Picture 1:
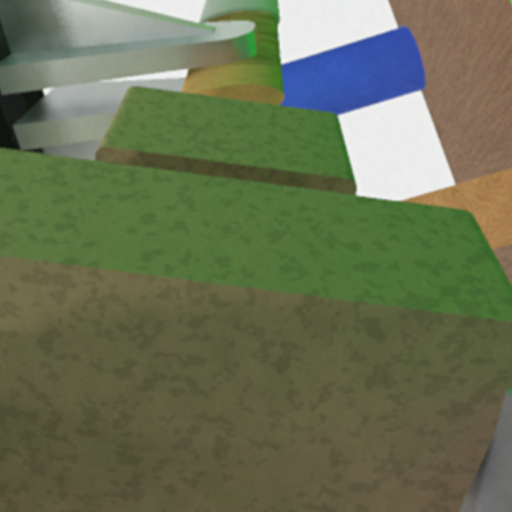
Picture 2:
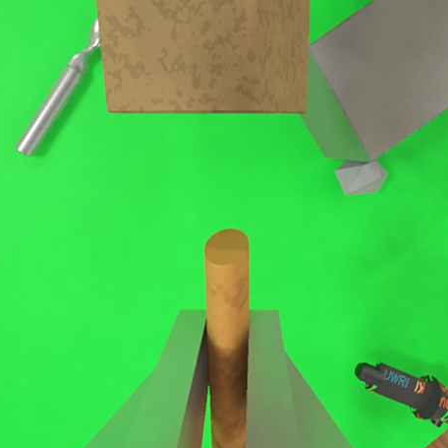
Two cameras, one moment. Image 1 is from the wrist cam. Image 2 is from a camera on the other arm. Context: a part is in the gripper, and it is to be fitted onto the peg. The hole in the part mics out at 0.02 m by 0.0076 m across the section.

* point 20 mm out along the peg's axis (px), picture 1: (224, 156)
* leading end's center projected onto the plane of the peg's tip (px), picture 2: (227, 243)
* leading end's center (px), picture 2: (224, 113)
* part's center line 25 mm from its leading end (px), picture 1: (215, 256)

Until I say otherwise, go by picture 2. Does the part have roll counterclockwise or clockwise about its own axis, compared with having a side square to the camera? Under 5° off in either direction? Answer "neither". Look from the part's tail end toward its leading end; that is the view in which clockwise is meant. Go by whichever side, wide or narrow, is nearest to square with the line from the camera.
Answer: clockwise
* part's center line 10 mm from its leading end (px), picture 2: (223, 35)
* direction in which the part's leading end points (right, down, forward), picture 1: [0.04, -0.44, 0.90]

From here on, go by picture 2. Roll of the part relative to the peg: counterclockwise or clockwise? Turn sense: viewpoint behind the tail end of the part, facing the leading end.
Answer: clockwise

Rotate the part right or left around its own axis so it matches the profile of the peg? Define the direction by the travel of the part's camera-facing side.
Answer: right
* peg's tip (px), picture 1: (230, 103)

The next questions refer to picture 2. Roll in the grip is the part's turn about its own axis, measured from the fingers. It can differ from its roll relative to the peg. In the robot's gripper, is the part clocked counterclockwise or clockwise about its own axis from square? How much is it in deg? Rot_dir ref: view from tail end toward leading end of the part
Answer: 8° clockwise
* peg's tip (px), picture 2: (227, 244)
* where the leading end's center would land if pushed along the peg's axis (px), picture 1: (231, 103)
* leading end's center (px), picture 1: (226, 154)

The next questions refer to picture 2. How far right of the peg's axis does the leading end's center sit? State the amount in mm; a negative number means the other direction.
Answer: 0.0
